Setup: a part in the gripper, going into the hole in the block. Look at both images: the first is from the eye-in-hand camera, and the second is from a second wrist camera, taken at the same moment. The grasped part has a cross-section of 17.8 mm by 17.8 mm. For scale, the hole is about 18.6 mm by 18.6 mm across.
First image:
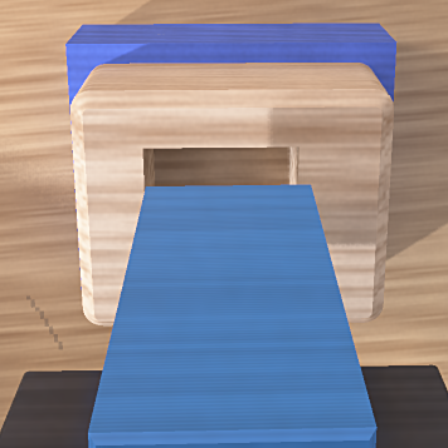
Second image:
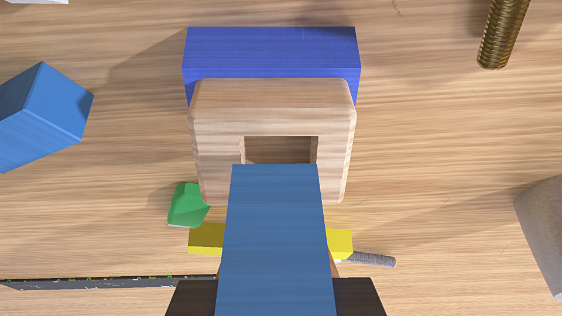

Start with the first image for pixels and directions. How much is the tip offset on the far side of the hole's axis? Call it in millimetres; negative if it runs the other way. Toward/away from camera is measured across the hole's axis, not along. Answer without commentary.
0
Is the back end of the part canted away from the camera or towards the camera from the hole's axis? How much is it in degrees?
0°
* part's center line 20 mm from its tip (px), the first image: [230, 361]
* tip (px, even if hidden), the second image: [275, 191]
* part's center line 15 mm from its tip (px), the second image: [275, 246]
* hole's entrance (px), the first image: [221, 219]
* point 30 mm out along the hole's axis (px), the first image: [219, 360]
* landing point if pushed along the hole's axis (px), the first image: [229, 222]
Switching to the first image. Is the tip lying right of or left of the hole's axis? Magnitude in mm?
1 mm right
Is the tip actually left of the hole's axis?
no
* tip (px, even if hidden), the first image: [229, 257]
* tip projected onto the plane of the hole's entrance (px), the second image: [274, 164]
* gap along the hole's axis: 9 mm
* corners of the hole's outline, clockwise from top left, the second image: [238, 136], [318, 135], [313, 191], [242, 192]
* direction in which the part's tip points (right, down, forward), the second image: [-0.02, -0.65, 0.76]
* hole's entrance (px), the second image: [278, 165]
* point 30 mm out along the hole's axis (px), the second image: [280, 272]
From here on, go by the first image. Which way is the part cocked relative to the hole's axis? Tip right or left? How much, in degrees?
0°
